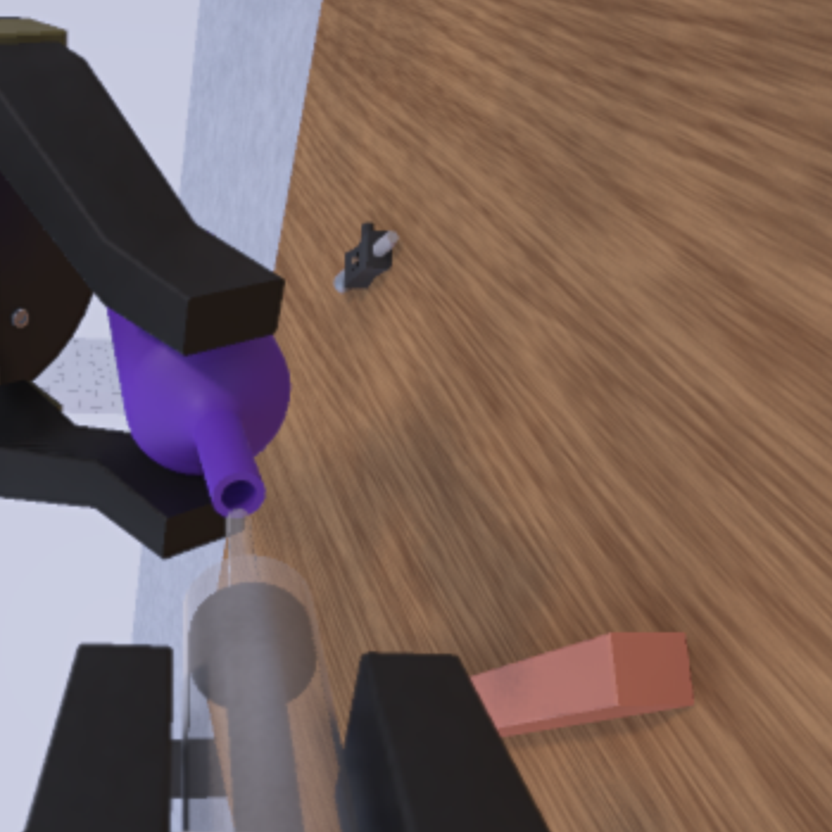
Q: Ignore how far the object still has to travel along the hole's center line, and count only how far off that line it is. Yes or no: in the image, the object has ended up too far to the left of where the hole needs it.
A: Yes

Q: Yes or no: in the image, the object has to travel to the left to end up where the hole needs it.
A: No

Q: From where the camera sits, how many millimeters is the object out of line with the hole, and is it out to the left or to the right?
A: 1.1 mm, to the left

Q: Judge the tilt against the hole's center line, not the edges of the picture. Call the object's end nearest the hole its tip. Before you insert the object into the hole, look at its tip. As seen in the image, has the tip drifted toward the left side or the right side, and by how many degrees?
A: The right side, 6 degrees

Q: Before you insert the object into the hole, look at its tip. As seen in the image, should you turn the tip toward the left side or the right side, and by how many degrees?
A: The left side, 6 degrees

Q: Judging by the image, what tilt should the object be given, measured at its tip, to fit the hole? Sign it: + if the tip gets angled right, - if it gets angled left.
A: -6°

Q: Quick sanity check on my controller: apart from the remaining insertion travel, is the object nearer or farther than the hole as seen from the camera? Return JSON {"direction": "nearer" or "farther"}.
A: {"direction": "nearer"}

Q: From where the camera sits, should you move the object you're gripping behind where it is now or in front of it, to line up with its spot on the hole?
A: Behind

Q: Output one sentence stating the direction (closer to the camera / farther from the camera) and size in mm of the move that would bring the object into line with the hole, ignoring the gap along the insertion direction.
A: Move it 8.0 mm farther from the camera.

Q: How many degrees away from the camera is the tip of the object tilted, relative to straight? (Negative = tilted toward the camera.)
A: 7°

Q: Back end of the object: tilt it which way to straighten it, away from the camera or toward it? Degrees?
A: Away from the camera, 7°
